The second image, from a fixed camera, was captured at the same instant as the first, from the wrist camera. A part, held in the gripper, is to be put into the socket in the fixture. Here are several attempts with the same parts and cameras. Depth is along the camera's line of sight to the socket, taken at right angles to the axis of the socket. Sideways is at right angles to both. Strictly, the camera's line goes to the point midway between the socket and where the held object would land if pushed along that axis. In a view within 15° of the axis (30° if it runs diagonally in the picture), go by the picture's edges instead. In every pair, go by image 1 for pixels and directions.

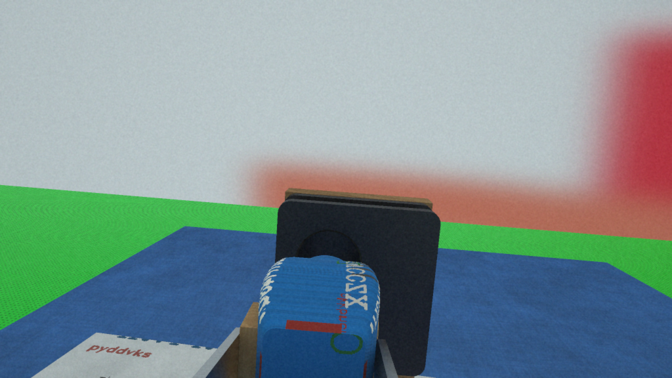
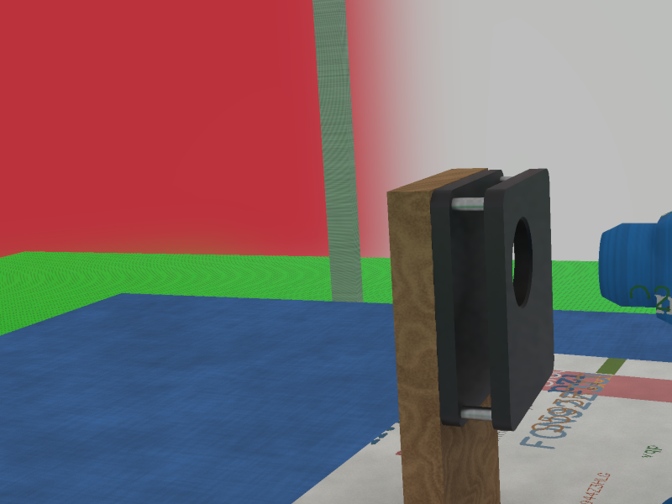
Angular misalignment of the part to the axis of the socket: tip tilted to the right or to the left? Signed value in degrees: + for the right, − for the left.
0

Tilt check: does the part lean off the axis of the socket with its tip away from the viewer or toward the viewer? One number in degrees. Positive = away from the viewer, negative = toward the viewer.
0

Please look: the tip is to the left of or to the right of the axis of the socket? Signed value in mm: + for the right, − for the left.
0
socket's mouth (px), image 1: (328, 262)
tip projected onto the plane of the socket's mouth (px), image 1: (328, 263)

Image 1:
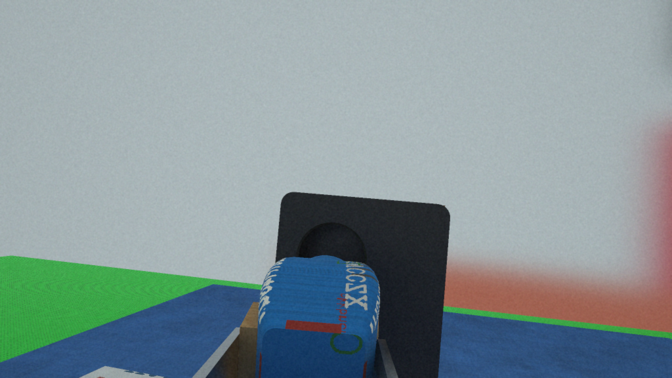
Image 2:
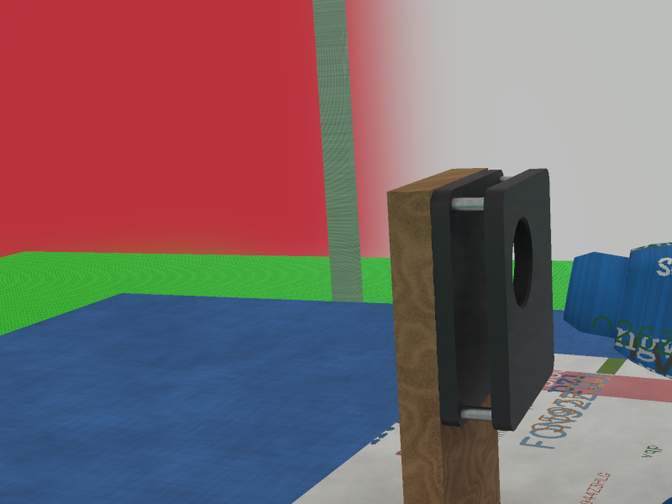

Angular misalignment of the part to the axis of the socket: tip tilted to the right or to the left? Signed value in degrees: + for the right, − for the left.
-5

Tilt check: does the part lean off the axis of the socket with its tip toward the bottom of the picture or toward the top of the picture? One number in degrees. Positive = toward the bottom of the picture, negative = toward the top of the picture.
-11

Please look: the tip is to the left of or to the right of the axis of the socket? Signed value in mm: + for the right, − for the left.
0
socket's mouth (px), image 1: (331, 258)
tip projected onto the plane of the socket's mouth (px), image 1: (330, 278)

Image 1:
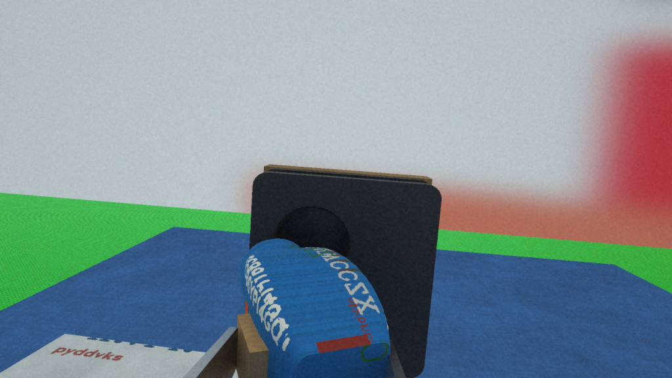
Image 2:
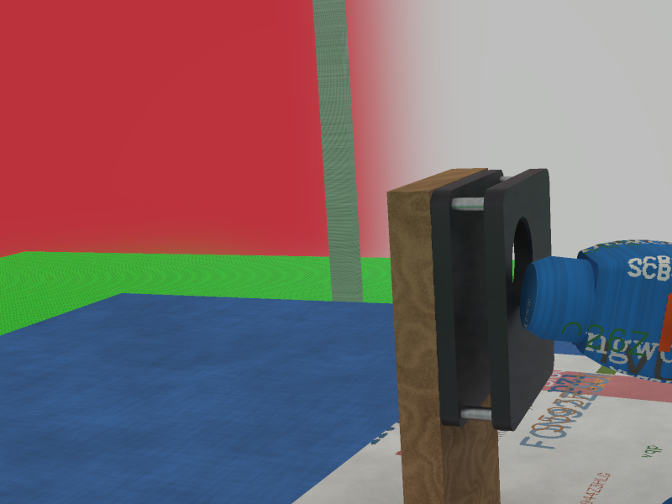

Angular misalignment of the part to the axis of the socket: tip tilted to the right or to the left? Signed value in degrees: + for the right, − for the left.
-27

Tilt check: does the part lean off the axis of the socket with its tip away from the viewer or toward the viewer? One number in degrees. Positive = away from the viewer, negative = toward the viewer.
-1

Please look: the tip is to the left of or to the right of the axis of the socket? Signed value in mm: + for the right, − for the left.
-13
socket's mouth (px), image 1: (311, 244)
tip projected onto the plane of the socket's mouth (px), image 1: (271, 260)

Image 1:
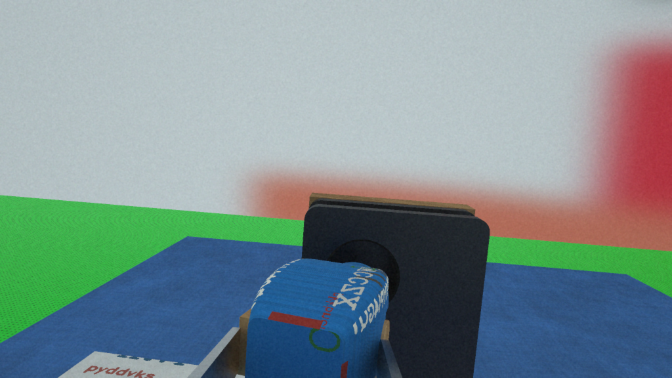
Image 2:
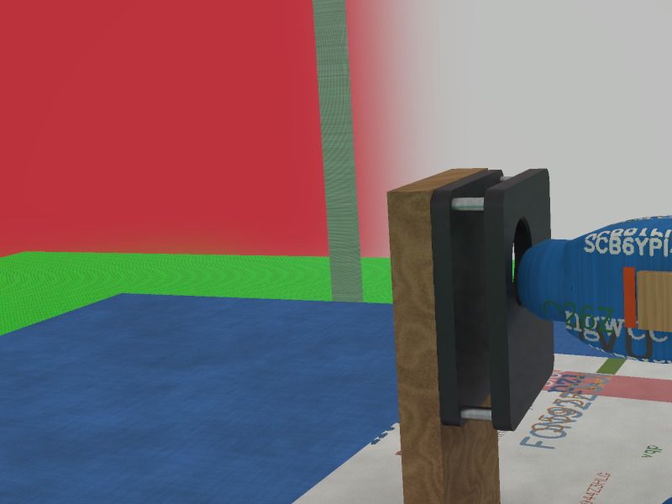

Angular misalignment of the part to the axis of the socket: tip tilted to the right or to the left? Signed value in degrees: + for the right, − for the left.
+14

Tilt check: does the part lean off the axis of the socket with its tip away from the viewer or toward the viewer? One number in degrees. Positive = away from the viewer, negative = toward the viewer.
+3

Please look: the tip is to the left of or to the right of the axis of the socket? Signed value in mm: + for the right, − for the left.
-2
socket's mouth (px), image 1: (361, 277)
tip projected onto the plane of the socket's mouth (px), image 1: (357, 289)

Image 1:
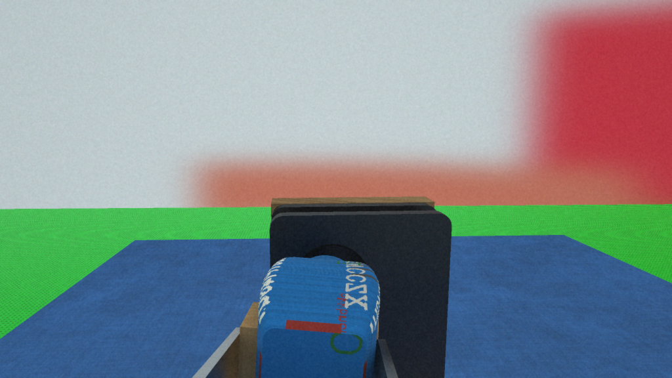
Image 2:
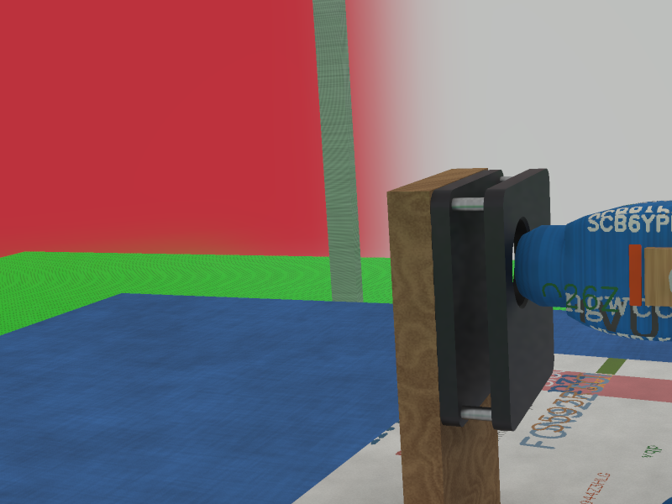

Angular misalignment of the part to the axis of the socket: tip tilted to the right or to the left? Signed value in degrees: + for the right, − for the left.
+7

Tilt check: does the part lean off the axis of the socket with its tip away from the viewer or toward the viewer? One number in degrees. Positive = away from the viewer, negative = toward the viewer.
+3

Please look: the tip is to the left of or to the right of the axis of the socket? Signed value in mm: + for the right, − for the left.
-3
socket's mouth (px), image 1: (331, 281)
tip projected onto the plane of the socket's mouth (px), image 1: (325, 282)
